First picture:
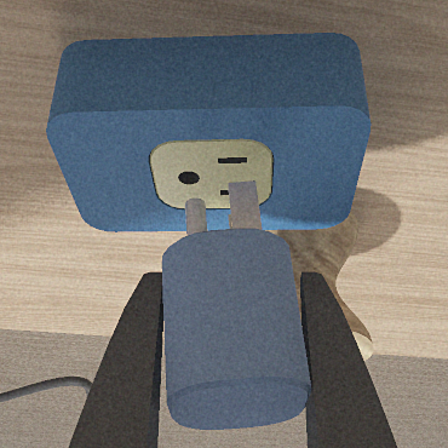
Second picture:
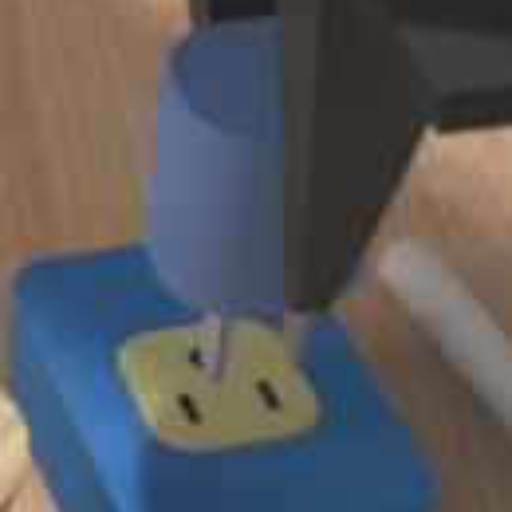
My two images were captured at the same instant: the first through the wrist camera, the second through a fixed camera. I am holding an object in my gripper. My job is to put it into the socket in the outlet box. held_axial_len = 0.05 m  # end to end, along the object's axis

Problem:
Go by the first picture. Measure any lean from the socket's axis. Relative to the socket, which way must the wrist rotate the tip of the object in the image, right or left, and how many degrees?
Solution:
Right, 5 degrees

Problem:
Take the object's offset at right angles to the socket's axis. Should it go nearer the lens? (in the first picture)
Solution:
No

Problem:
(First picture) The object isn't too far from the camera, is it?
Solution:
No, it isn't.

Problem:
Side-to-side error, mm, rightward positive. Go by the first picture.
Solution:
2 mm

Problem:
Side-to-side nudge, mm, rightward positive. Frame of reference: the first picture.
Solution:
-2 mm
